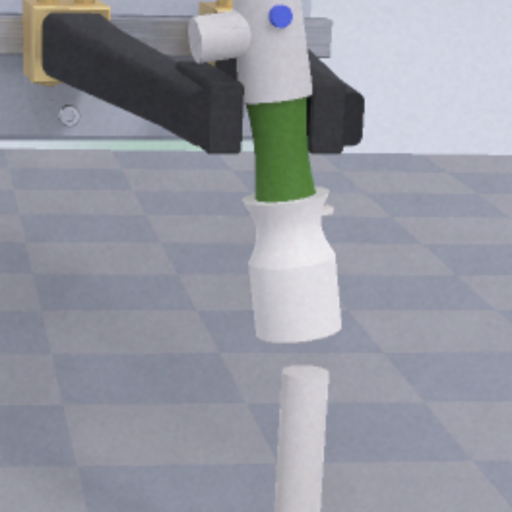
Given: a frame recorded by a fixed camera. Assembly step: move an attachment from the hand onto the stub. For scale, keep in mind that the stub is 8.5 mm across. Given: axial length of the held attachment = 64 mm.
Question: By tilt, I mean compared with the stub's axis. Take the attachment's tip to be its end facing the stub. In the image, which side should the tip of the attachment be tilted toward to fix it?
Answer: Left

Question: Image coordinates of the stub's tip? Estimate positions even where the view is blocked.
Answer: (305, 371)

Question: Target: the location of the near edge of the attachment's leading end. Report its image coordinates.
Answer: (298, 343)

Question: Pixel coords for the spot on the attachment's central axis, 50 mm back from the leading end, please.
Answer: (270, 44)

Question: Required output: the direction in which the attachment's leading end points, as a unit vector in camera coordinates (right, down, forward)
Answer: [0.11, 0.92, 0.38]

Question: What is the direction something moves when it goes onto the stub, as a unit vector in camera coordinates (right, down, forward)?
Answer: [-0.04, 0.92, 0.39]

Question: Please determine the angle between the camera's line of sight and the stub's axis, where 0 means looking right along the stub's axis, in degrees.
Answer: 74 degrees

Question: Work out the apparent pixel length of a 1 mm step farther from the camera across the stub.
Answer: 1.5

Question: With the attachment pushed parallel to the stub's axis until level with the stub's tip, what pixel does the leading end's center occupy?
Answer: (296, 369)

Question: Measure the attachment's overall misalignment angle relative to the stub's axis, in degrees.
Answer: 9 degrees
